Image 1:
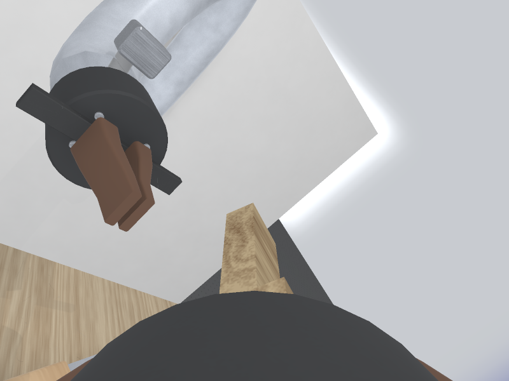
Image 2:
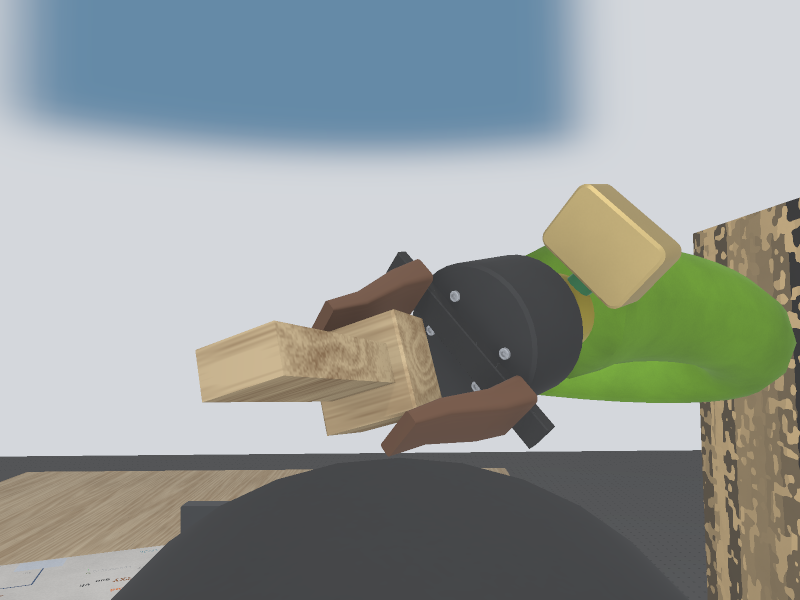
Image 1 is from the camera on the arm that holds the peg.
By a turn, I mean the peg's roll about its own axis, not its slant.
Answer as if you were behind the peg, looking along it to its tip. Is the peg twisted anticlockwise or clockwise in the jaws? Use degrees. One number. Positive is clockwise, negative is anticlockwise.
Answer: -25
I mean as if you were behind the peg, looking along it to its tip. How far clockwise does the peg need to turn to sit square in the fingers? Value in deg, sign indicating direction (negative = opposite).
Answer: 25
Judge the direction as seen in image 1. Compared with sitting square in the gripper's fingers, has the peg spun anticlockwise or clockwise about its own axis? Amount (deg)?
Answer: anticlockwise, 25°
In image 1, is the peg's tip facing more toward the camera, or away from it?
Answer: away
